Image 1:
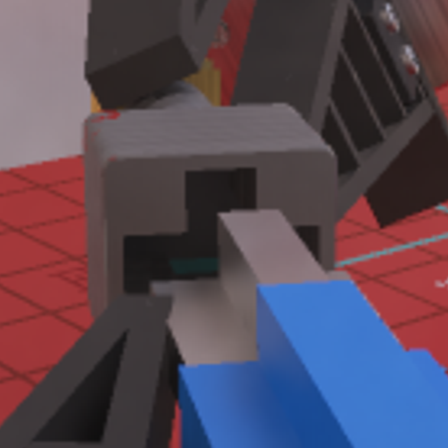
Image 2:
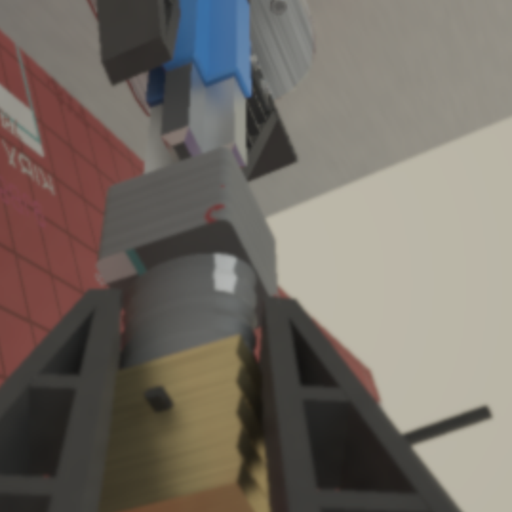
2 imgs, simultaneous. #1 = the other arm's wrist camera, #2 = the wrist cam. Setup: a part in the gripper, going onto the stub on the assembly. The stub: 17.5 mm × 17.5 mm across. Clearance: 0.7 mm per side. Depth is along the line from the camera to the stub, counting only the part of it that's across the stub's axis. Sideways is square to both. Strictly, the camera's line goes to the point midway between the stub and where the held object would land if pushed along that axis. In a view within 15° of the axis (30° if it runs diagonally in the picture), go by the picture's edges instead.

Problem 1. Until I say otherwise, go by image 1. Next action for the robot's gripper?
It's lined up and straight, so slide it straight on.

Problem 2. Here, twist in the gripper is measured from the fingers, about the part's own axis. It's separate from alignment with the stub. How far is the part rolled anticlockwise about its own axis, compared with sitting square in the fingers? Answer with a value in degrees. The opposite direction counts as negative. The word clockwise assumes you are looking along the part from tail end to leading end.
26.1
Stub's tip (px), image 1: [246, 299]
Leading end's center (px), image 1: [222, 264]
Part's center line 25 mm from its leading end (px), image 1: [184, 198]
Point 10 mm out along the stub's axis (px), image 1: [227, 267]
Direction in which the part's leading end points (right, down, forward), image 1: [0.19, 0.29, -0.94]
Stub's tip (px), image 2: [194, 175]
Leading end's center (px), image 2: [192, 216]
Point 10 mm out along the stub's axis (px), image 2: [193, 209]
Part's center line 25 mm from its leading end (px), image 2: [188, 316]
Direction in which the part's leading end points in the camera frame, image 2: [0.02, -0.65, 0.76]
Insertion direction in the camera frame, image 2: [0.02, -0.65, 0.76]
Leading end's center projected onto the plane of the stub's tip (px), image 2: [194, 176]
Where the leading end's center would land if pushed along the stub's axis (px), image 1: [243, 301]
